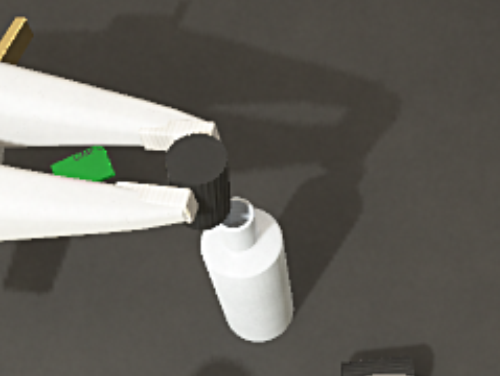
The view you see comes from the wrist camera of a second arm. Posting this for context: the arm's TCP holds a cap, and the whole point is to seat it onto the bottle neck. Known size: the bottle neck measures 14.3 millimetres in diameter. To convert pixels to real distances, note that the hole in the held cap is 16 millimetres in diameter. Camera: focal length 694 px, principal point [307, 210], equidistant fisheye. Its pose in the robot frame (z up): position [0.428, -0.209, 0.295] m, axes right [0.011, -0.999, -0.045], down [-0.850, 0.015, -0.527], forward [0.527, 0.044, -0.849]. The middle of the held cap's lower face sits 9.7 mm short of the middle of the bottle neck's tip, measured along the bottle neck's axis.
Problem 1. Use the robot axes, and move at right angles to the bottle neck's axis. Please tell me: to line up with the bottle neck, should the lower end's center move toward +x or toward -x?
+x

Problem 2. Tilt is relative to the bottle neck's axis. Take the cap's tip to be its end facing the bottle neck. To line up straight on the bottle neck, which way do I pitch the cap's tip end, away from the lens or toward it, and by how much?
Toward the lens, 4°

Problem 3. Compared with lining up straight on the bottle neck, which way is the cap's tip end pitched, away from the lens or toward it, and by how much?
Away from the lens, 4°

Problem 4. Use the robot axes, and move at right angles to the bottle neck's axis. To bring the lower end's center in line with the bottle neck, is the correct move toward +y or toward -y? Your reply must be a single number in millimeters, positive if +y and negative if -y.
-9.6

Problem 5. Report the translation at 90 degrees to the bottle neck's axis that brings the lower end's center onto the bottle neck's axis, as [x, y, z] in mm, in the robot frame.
[2.5, -9.6, 0.0]

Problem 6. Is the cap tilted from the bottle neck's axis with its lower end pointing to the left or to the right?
Left

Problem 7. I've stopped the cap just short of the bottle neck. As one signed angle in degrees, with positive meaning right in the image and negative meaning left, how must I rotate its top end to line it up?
-5°

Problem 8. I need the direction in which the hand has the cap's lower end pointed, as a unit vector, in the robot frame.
[0.04, 0.11, -0.99]

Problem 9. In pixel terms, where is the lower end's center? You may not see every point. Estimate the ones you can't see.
[202, 205]

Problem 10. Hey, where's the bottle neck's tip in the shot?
[234, 214]

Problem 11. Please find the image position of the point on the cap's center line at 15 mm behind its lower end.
[199, 183]

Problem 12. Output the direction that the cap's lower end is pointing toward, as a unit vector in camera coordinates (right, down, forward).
[-0.06, 0.49, 0.87]

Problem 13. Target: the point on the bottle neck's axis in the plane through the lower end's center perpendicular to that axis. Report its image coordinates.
[230, 199]

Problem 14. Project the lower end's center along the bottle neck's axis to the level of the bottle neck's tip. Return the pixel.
[207, 220]
